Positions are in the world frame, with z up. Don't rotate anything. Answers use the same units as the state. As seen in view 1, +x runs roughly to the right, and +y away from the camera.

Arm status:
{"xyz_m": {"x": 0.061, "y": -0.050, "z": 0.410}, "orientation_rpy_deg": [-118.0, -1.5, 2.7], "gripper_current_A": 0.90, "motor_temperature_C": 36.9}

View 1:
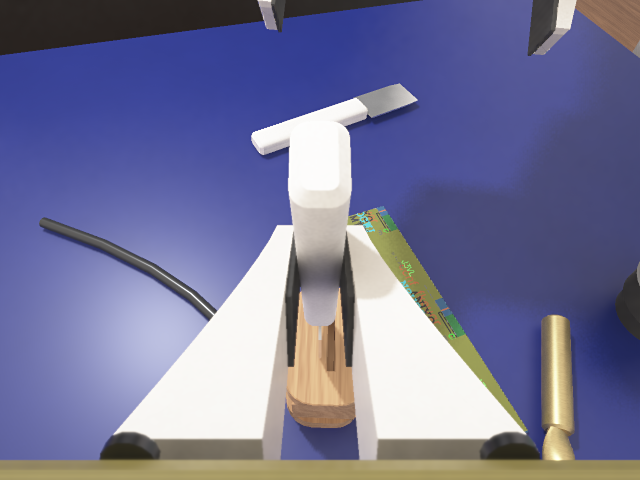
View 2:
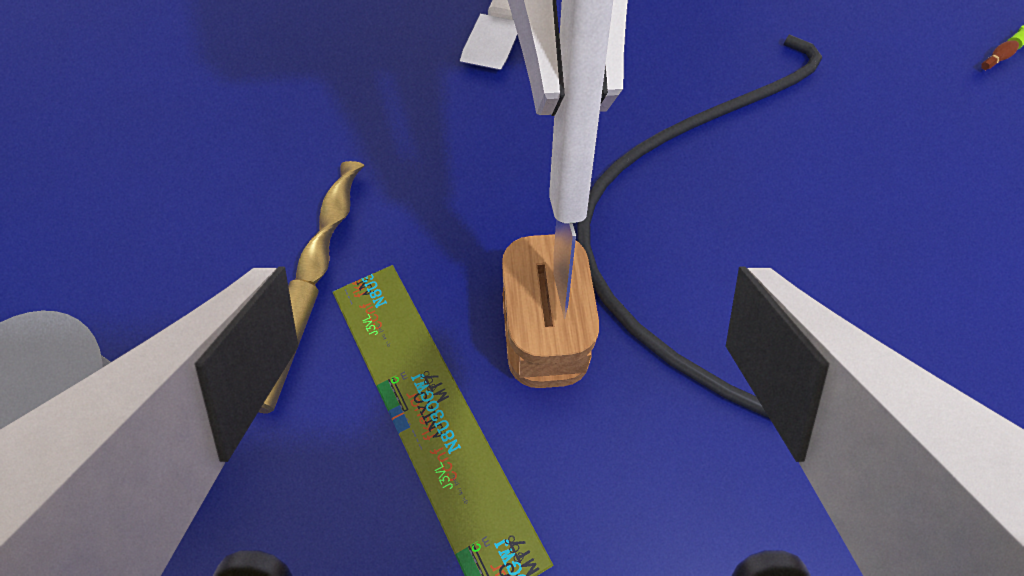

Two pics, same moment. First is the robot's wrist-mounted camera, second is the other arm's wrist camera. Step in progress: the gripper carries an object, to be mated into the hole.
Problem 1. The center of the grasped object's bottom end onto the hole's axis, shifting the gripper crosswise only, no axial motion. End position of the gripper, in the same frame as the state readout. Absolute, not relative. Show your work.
Now at {"x": 0.061, "y": -0.050, "z": 0.410}
Move by {"x": 0.005, "y": -0.002, "z": 0.000}
x: 0.061 + 0.005 = 0.066
y: -0.050 - 0.002 = -0.052
z: 0.410 + 0.000 = 0.410
Answer: {"x": 0.066, "y": -0.052, "z": 0.410}
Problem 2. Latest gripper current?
0.90 A
